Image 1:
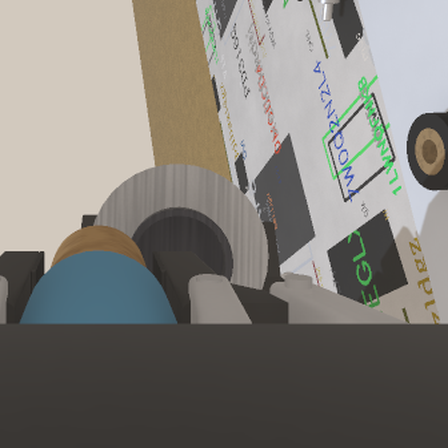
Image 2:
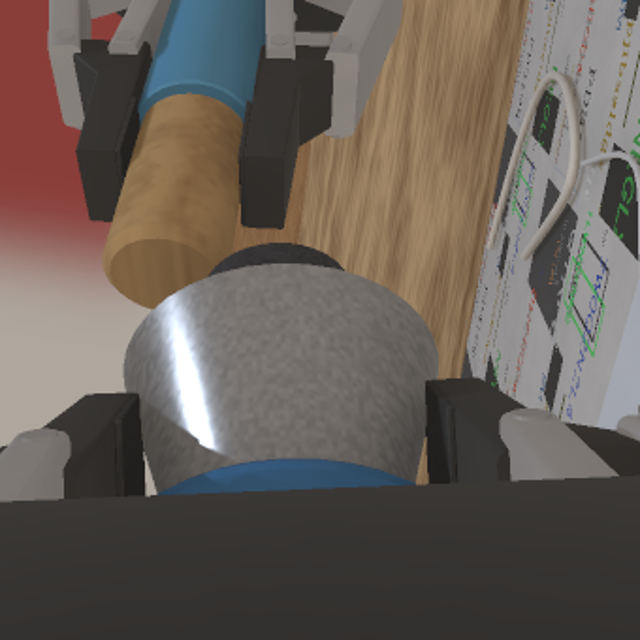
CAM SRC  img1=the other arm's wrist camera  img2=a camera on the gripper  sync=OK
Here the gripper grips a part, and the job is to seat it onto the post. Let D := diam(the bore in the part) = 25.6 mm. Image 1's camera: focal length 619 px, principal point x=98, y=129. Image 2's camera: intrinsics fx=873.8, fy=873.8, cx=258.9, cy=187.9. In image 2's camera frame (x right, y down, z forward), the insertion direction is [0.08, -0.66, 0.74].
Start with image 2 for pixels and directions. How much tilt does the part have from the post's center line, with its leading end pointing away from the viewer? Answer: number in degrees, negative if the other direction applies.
5
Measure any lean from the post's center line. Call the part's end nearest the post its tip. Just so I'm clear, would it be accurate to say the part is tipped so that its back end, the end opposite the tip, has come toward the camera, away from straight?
Yes
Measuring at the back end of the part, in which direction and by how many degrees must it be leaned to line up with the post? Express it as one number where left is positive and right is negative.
+5°
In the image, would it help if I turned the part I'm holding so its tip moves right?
Yes
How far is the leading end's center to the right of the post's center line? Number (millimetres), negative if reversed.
22.5
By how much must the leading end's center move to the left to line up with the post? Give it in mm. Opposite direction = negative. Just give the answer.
22.5
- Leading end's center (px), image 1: x=179, y=262
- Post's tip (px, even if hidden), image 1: x=98, y=270
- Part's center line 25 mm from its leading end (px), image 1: x=177, y=250
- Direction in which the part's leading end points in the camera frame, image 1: [-0.10, -0.07, -0.99]
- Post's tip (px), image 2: x=163, y=276
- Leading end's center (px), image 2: x=277, y=298
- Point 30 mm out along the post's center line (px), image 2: x=134, y=406
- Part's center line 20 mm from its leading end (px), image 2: x=281, y=380
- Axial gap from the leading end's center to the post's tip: 2.8 mm
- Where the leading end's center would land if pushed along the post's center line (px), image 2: x=278, y=288
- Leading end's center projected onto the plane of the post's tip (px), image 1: x=180, y=264
